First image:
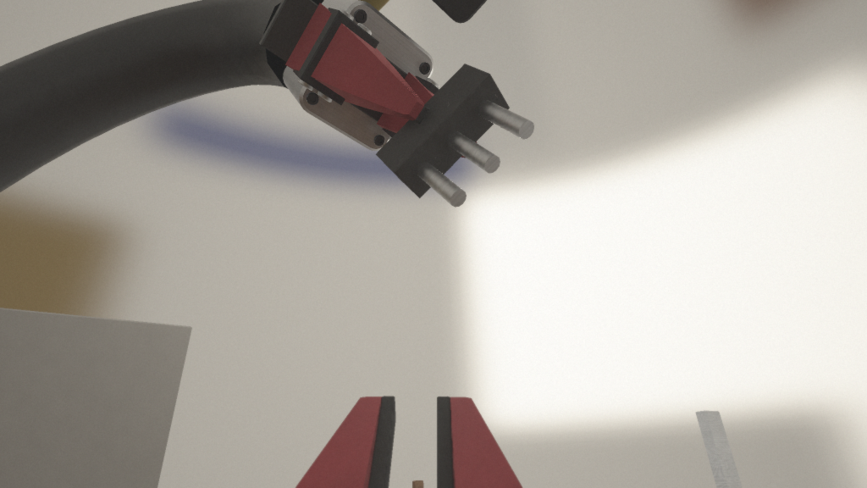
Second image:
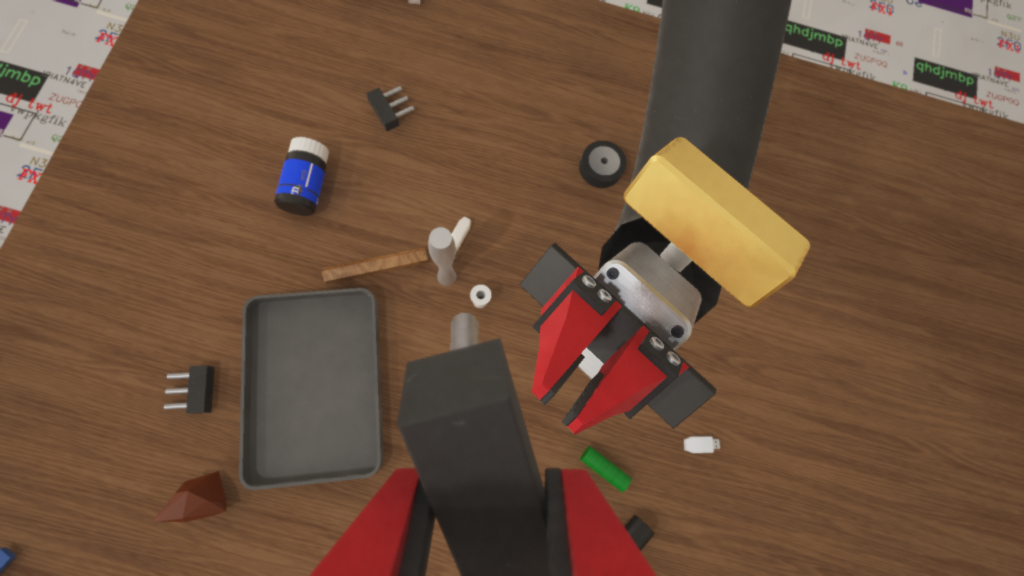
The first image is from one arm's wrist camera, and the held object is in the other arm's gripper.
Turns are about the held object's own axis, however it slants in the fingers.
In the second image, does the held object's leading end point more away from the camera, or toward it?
away
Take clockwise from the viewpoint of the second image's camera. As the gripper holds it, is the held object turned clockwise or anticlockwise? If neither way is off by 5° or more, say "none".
anticlockwise
